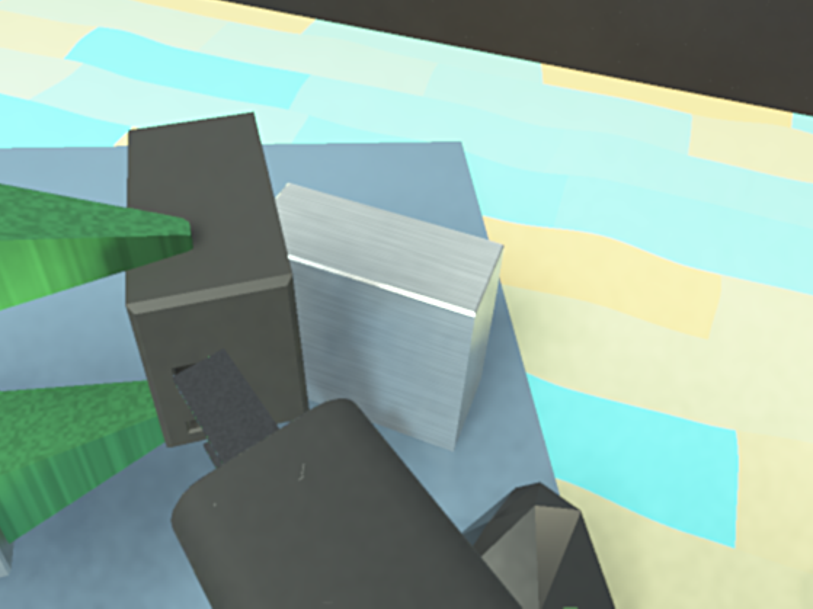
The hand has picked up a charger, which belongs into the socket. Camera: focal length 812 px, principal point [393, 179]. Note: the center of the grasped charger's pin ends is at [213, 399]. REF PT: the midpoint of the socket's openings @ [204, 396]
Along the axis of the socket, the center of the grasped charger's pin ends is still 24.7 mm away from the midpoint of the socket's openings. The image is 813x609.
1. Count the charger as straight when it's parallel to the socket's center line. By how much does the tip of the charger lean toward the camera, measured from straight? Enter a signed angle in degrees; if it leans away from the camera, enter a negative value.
-2°
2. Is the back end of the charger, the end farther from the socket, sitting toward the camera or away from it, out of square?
Toward the camera
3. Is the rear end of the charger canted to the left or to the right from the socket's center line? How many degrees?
Right, 19°
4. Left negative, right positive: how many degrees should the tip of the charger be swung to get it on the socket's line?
19°
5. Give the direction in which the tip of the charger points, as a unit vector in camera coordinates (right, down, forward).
[-0.56, -0.46, 0.69]
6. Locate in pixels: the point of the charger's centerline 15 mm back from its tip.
[272, 493]
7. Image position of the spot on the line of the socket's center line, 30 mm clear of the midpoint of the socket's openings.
[220, 574]
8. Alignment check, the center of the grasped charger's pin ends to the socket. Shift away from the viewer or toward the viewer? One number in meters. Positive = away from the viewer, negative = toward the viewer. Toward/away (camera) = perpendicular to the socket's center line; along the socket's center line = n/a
0.0273
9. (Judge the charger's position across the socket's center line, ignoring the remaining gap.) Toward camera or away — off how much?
27.3 mm toward the camera.
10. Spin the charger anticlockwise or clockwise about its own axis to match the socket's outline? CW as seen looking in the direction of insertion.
Clockwise
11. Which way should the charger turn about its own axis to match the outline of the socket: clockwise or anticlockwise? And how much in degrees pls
Clockwise, 6°
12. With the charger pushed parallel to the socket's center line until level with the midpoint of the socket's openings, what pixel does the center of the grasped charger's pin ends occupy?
[200, 264]
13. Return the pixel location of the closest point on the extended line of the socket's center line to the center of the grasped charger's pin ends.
[217, 537]
